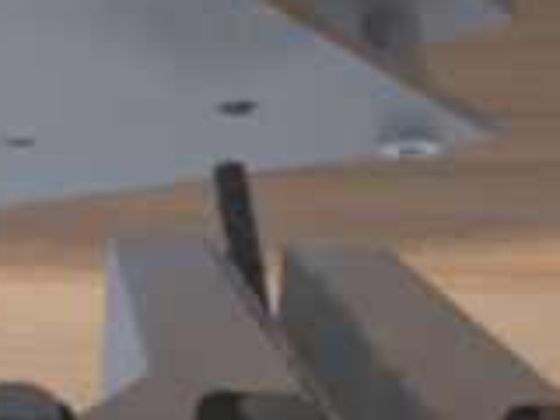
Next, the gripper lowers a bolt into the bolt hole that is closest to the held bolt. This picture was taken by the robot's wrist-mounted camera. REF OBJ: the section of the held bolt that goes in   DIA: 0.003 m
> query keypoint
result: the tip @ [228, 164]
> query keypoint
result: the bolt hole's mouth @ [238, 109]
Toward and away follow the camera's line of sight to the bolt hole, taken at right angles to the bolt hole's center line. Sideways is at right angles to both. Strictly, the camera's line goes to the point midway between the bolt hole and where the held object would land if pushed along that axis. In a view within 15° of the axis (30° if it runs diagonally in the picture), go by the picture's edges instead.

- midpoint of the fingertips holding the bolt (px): [242, 316]
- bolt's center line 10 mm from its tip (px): [250, 284]
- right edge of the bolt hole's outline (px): [259, 108]
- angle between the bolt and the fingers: 54°
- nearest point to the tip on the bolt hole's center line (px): [244, 163]
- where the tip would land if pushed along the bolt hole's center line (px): [222, 110]
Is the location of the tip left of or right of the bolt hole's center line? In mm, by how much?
left, 1 mm
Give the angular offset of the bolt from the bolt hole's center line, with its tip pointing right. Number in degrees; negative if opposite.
-4
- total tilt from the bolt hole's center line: 4°
